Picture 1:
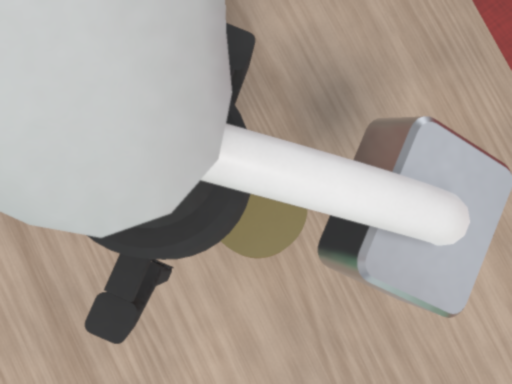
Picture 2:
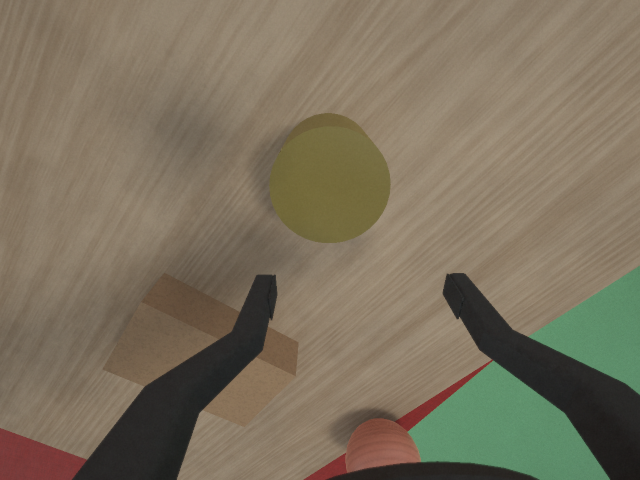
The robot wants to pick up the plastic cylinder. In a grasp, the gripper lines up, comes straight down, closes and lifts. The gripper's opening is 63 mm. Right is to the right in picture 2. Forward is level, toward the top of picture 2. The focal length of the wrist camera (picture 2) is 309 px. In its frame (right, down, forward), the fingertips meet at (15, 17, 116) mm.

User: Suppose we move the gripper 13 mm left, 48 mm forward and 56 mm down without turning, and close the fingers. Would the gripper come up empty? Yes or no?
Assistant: Yes
